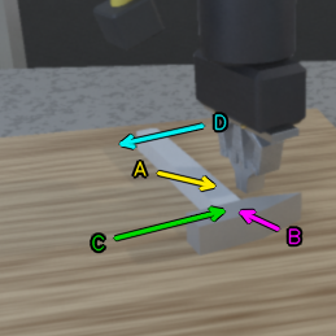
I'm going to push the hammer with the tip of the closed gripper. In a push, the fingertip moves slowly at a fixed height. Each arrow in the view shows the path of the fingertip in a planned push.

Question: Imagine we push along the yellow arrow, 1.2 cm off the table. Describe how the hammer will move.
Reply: It slides, and turns clockwise by about 25° (seen from above).
